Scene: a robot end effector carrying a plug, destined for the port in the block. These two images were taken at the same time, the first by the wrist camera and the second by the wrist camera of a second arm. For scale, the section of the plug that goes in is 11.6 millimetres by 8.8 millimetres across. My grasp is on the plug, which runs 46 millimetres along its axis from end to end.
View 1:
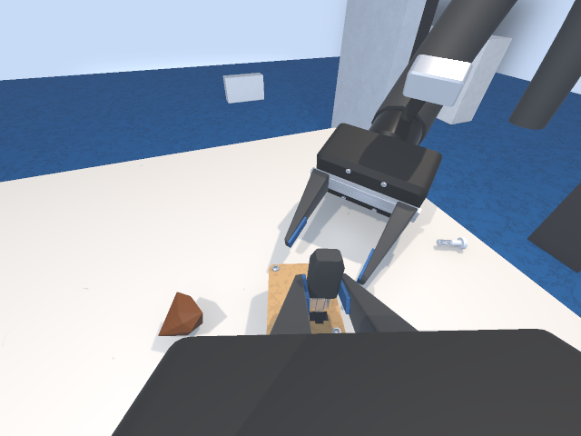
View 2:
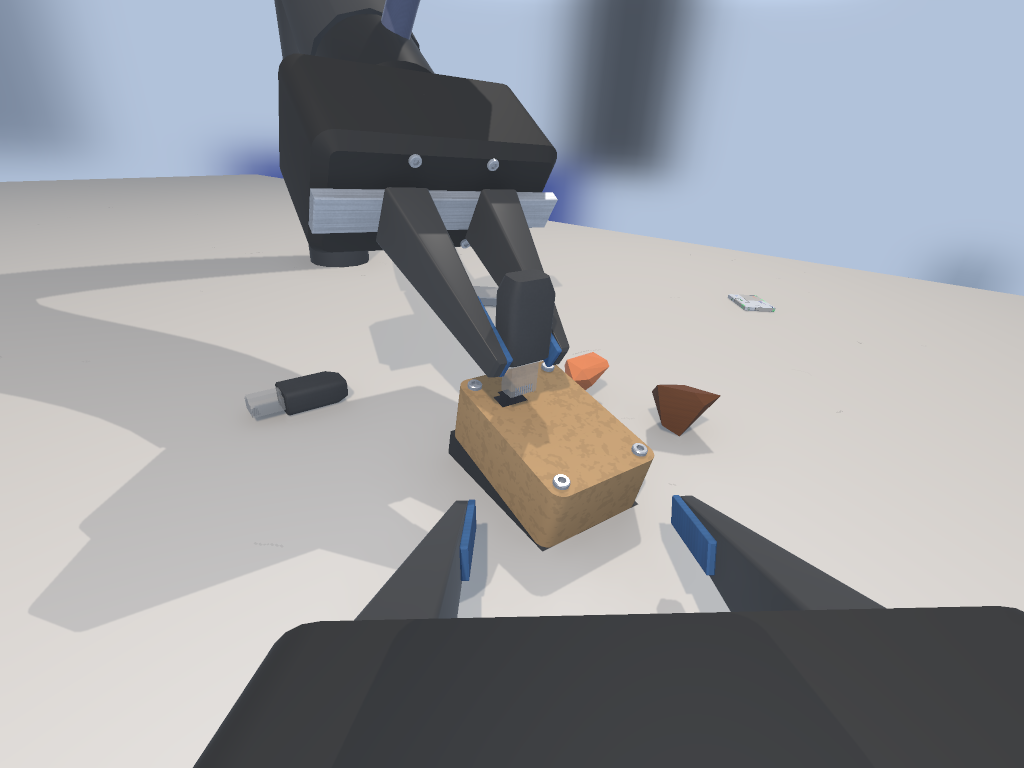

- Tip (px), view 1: (318, 304)
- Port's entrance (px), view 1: (318, 316)
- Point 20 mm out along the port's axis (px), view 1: (320, 294)
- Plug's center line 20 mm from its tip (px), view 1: (322, 285)
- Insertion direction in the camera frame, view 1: [-0.01, 0.85, 0.53]
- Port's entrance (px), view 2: (510, 398)
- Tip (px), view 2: (518, 390)
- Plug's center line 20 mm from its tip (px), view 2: (522, 344)
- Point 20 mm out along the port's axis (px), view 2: (518, 356)
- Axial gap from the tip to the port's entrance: 7 mm
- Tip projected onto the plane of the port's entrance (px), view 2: (515, 404)
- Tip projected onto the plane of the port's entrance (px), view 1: (317, 311)
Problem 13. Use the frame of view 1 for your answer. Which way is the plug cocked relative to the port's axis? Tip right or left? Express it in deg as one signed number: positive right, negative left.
-4
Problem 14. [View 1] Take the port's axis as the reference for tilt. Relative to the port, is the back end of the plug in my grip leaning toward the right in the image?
Yes
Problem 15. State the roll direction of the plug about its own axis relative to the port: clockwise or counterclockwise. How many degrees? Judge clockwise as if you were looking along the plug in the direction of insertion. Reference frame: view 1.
2° clockwise
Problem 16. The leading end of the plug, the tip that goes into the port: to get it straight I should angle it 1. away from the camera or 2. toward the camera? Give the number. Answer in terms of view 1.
2
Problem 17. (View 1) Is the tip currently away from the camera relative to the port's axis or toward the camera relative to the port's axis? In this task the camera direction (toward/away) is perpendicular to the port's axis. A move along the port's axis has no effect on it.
Away
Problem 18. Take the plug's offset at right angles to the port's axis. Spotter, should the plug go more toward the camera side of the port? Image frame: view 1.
Yes
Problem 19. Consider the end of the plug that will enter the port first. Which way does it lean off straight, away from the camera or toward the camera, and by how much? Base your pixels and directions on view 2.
Toward the camera, 3°
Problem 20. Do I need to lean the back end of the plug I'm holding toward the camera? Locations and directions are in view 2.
Yes.
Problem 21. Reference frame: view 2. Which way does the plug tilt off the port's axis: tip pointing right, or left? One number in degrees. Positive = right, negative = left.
+6
